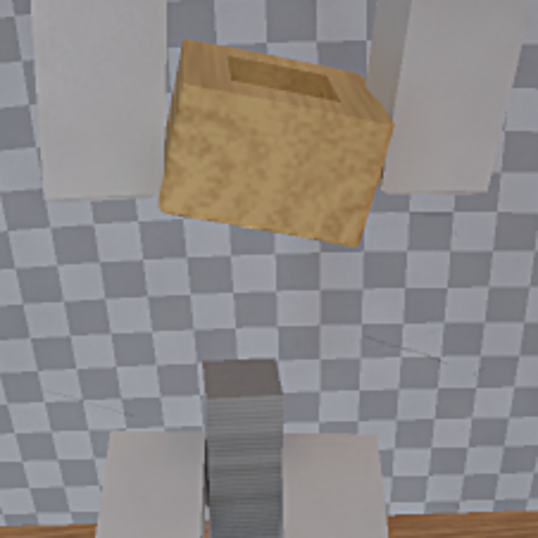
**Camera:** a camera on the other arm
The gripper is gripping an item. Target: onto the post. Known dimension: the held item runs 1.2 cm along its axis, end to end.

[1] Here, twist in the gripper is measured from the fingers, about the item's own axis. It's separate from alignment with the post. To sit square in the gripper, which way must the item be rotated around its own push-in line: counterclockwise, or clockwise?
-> It must be rotated counterclockwise, by 5.6 degrees.

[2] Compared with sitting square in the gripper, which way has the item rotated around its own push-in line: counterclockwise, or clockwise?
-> It has rotated clockwise, by 5.6 degrees.

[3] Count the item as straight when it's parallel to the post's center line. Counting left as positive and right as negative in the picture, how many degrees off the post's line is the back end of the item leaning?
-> -12.8°

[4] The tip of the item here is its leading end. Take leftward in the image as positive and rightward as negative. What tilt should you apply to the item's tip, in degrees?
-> -12.8°

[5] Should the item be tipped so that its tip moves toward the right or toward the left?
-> Its tip should move toward the right.

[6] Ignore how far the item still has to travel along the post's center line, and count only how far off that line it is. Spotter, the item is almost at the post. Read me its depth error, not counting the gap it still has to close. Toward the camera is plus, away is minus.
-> -0.8 mm

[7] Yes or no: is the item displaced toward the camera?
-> No

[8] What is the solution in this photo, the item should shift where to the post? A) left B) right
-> A

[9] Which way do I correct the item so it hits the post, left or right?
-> left

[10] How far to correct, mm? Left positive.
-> 1.5 mm

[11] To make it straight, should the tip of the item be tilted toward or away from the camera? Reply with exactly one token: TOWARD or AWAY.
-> TOWARD

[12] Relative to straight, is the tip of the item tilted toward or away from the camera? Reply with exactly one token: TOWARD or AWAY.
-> AWAY

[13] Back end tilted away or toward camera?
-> toward
